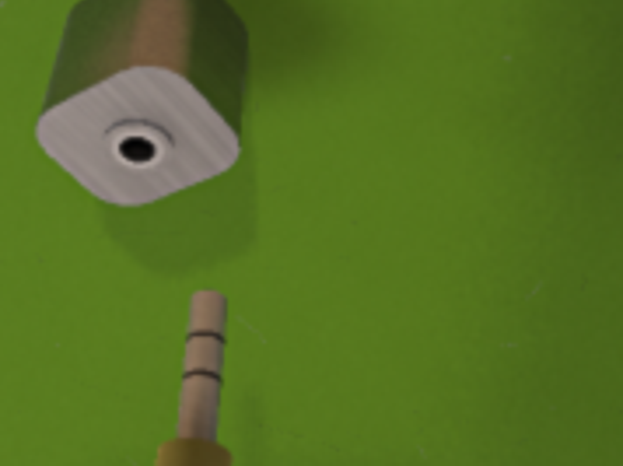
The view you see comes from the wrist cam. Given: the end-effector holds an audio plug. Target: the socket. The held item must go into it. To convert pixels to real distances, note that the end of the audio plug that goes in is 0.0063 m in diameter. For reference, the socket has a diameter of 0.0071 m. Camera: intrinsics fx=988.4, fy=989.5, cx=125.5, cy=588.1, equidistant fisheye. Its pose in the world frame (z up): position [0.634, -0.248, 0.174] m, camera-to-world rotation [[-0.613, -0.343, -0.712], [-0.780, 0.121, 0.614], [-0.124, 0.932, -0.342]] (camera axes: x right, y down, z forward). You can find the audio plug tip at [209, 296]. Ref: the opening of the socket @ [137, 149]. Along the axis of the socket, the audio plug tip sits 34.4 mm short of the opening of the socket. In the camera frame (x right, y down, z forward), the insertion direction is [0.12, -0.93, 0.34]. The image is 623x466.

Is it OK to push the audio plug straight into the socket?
No. Swing the audio plug's tail end 2 degrees closer to the camera, pivoting on its tip. Shift the audio plug 16 mm left and 1 mm farther from the camera. Then guide it straight in.

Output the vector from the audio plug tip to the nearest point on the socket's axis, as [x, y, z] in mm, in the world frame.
[9.6, 13.2, 0.0]

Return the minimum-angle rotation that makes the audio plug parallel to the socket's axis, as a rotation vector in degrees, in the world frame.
[1, 2, 0]

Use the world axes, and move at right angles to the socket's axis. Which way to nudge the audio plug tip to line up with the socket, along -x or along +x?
+x

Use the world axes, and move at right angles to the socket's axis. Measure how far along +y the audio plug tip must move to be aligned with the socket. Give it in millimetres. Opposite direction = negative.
13

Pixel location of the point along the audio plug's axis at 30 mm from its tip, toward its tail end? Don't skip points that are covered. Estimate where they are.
[194, 454]

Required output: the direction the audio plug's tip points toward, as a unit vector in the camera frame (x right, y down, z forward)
[0.11, -0.95, 0.31]

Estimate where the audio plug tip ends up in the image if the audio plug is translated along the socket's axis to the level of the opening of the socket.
[223, 155]

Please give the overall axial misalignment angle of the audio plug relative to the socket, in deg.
2 degrees
